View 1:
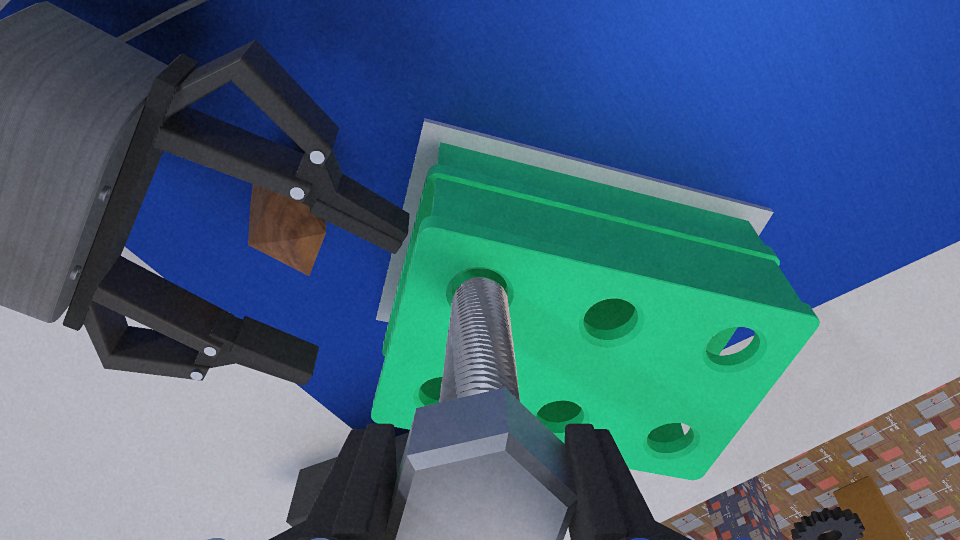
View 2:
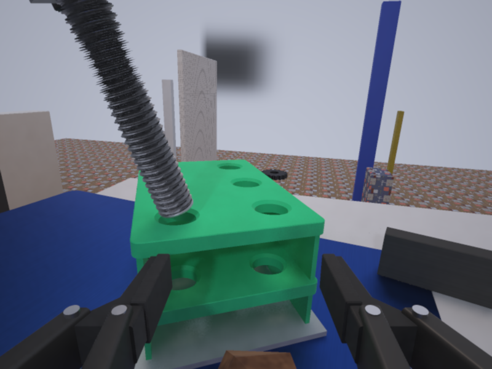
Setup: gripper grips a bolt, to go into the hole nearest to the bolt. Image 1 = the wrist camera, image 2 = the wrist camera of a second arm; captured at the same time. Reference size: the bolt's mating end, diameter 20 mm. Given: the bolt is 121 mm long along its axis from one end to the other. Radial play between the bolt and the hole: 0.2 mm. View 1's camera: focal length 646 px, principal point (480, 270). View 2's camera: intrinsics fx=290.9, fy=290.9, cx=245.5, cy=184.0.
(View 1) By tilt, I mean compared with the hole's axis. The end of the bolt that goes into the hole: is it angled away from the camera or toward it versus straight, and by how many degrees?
Away from the camera, 20°
